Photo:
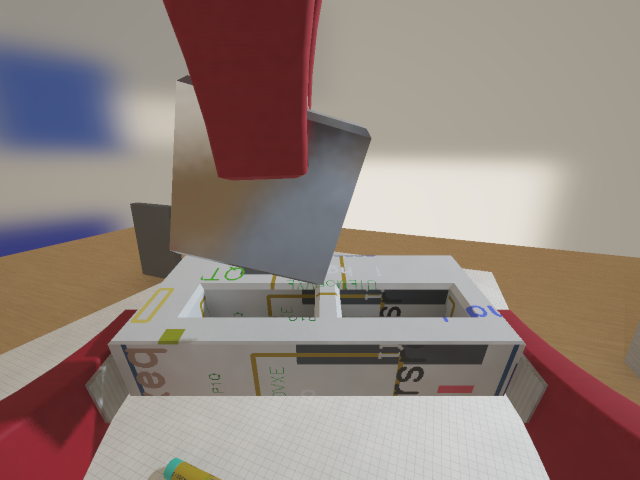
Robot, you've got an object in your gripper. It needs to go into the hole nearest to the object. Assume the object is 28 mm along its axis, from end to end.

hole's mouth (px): [254, 298]
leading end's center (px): [253, 259]
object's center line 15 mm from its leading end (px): [267, 184]
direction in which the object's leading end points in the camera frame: [-0.26, 0.86, 0.44]
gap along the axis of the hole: 16 mm
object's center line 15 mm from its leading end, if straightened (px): [243, 181]
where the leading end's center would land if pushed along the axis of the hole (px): [260, 324]

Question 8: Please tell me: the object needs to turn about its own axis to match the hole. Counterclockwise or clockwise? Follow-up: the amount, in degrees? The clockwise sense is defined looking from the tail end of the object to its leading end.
0 degrees

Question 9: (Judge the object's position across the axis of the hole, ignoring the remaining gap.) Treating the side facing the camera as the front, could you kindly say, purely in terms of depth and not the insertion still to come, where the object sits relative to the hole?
In front of it

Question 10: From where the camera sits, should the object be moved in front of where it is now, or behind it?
behind

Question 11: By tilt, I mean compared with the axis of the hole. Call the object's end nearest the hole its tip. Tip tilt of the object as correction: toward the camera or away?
As correction, the tip should be tilted 5° toward the camera.

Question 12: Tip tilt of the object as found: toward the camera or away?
As found, the tip is tilted 5° away from the camera.

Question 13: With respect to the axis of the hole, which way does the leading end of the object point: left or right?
left

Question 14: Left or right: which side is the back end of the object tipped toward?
Right
